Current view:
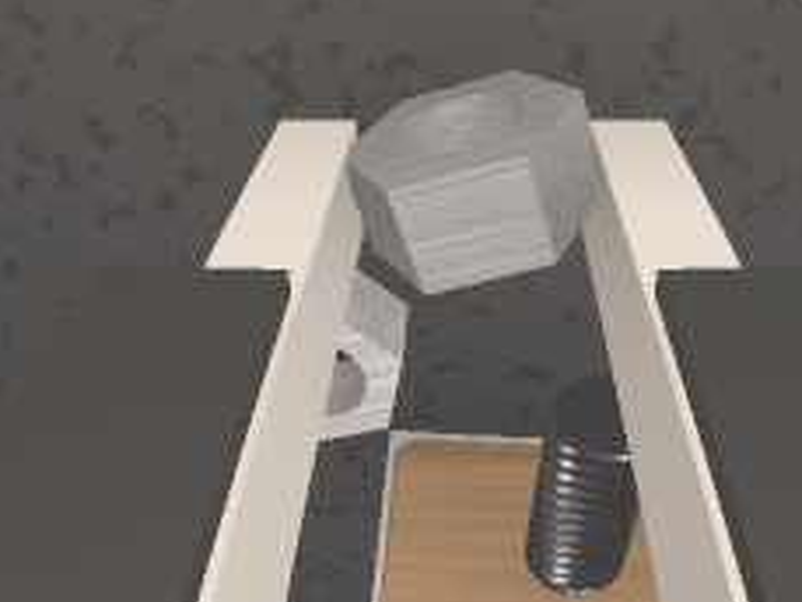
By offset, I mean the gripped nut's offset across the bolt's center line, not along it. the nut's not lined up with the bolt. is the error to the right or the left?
to the left
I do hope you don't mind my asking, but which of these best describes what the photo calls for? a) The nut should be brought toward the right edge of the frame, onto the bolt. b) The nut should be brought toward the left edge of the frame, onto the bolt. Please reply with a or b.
a
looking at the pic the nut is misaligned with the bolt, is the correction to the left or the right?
to the right
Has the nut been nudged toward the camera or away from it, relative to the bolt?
Away from it
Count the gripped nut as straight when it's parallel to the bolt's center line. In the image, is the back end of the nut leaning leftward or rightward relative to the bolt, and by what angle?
Leftward, 20°
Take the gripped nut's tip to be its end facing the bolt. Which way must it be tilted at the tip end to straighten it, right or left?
left
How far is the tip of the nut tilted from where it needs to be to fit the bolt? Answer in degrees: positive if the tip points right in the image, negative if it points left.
+20°
